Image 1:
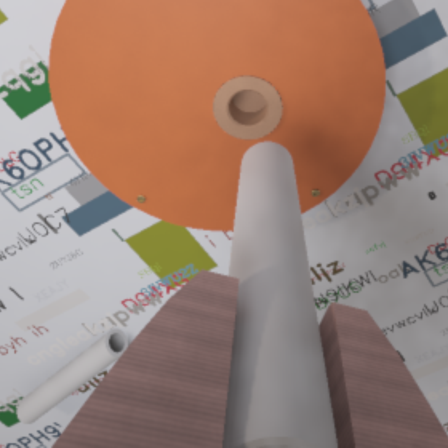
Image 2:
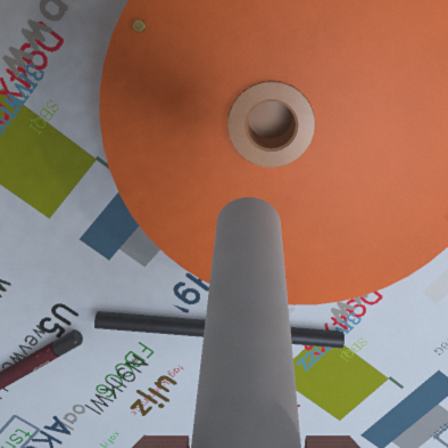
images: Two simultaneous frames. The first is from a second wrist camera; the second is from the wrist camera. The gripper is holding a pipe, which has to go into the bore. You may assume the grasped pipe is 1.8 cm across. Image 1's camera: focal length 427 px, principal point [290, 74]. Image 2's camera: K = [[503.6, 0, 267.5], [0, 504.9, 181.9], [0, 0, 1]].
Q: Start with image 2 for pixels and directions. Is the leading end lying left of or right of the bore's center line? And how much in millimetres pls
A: 8.7 mm left
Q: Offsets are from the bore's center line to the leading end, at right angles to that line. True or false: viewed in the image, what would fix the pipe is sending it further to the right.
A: True
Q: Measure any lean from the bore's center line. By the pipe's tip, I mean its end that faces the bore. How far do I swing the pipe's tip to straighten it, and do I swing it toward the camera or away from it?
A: 8°, away from the camera
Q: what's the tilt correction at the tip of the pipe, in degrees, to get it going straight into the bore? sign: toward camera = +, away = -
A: -8°
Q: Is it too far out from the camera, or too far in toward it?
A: Too far out from the camera, 11.7 mm.
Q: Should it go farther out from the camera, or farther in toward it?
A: Farther in toward the camera, 11.7 mm.
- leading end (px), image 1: [267, 165]
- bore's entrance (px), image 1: [247, 109]
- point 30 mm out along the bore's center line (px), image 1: [243, 138]
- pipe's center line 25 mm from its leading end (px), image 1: [268, 202]
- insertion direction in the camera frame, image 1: [-0.02, -0.35, 0.94]
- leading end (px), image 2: [248, 224]
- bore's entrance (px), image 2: [271, 125]
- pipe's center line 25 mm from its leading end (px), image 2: [248, 282]
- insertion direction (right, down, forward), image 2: [-0.02, -0.35, 0.94]
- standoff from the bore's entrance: 65.8 mm
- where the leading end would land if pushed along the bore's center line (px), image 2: [250, 155]
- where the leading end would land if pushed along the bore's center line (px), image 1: [270, 92]
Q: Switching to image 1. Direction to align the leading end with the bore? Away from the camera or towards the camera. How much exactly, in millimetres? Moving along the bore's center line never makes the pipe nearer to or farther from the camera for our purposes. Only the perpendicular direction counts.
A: 10.2 mm away
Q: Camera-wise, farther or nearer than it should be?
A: Nearer
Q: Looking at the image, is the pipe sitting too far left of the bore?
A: No
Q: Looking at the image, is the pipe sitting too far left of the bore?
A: No
